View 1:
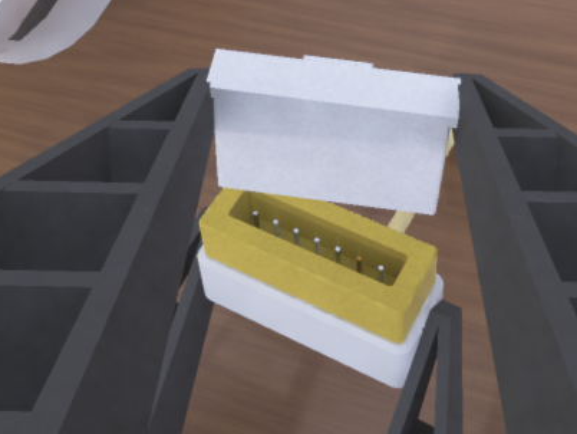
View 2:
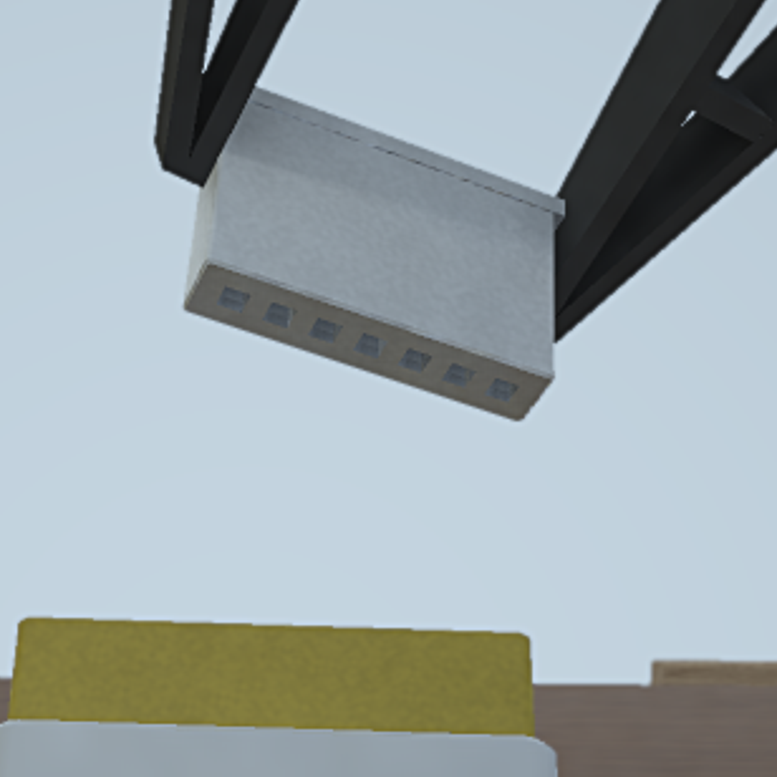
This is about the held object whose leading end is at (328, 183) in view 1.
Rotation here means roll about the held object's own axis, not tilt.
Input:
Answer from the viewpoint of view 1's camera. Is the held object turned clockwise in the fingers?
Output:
yes
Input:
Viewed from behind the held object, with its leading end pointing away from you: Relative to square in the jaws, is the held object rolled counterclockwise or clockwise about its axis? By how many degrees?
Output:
7° clockwise
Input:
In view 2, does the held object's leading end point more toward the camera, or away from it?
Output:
toward
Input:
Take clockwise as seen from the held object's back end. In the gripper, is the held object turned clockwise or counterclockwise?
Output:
clockwise
